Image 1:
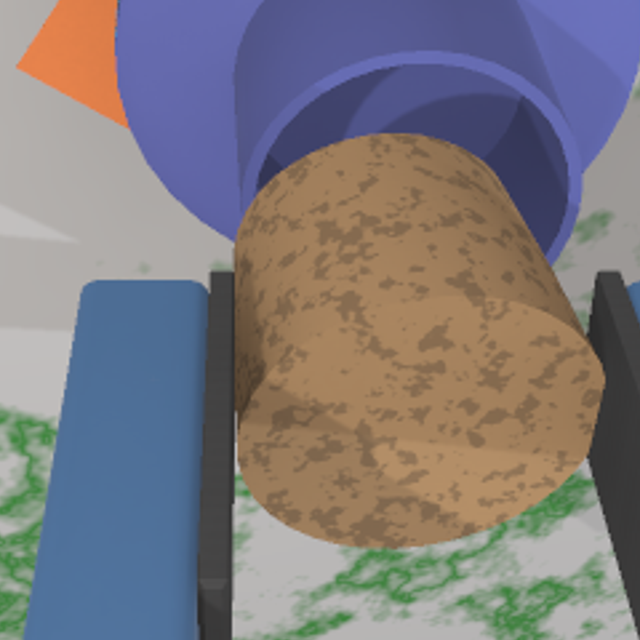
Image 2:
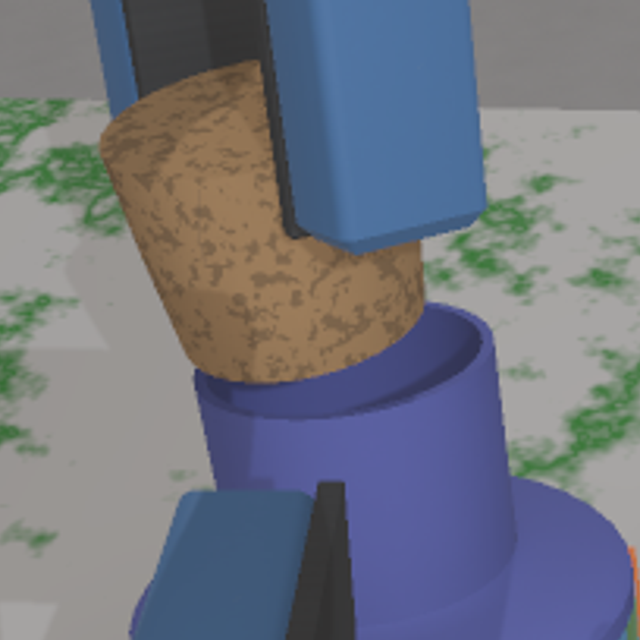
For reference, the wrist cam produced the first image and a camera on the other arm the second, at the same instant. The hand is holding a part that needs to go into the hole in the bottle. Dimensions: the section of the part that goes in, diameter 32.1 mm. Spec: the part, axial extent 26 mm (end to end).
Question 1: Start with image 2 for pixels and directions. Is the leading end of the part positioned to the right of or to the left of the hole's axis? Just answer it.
Left
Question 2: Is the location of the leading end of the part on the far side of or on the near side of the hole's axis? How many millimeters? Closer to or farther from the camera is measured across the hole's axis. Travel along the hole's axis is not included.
2.9 mm to the far side
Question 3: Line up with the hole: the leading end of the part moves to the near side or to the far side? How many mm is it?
2.9 mm to the near side
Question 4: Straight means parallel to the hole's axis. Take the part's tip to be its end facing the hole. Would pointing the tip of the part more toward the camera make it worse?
No
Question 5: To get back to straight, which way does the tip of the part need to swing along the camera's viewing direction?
Toward the camera
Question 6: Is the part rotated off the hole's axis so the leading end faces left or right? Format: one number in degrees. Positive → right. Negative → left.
4
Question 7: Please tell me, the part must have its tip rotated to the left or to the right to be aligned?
To the left.
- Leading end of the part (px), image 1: [374, 246]
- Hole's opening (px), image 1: [411, 204]
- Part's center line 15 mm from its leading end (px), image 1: [401, 349]
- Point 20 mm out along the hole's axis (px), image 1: [437, 321]
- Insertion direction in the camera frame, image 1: [-0.04, -0.60, 0.80]
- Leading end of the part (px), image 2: [304, 317]
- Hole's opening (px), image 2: [344, 355]
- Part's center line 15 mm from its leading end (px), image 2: [275, 201]
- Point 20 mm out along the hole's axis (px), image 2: [317, 190]
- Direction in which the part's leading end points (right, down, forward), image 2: [0.14, 0.81, 0.57]
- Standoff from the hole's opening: 4.3 mm
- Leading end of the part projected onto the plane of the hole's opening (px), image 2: [310, 351]
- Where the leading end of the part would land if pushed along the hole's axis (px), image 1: [369, 223]
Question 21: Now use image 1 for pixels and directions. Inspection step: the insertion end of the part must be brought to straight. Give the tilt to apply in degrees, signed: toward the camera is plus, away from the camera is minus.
-7°
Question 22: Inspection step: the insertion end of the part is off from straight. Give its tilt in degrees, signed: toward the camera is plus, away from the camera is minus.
7°
